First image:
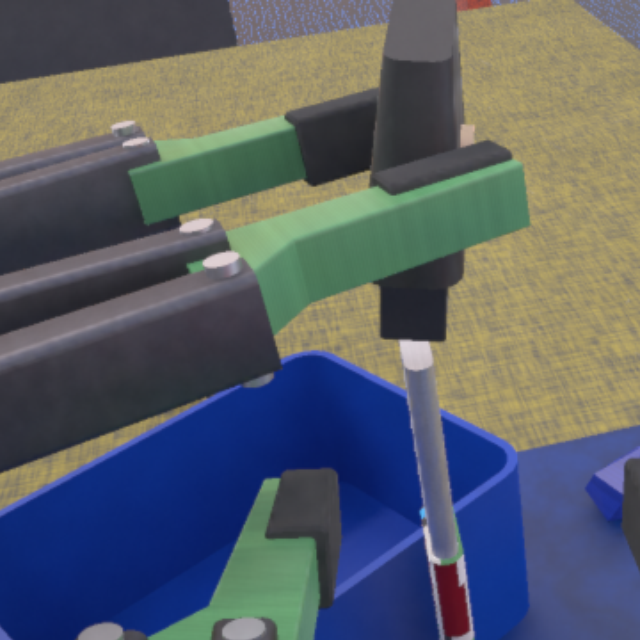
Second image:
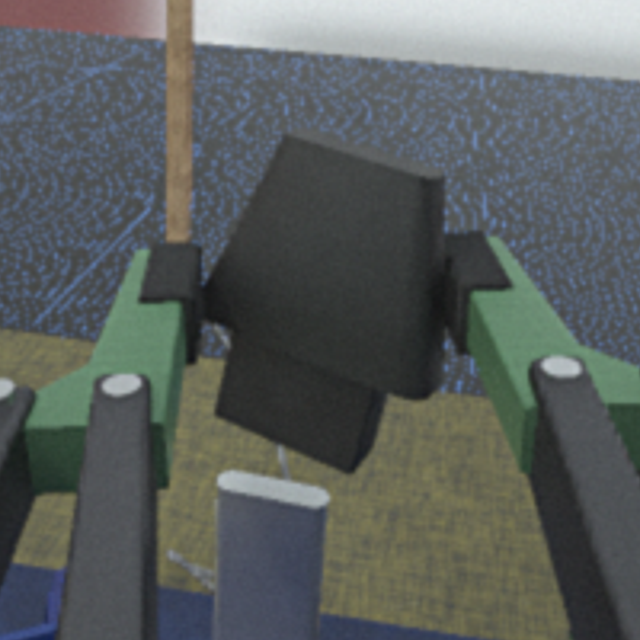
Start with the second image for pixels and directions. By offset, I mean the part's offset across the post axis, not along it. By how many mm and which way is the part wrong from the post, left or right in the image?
3.0 mm right
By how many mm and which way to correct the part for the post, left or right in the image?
3.0 mm left
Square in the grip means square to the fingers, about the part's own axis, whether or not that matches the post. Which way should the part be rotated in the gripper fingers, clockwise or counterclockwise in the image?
Counterclockwise
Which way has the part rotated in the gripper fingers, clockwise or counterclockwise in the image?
Clockwise
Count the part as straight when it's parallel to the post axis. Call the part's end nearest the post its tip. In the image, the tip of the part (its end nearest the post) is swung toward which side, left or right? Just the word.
left
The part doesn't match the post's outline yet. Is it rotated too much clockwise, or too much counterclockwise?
It's rotated too much clockwise.
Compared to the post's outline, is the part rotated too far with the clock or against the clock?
with
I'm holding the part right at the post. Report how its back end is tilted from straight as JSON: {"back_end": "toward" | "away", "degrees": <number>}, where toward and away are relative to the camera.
{"back_end": "away", "degrees": 5}
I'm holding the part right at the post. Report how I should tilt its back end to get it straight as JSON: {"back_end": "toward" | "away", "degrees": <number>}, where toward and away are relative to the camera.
{"back_end": "toward", "degrees": 5}
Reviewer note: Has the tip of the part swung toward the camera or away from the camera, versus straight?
The tip has swung 5° toward the camera.
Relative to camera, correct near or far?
Near
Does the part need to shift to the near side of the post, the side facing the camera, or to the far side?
near
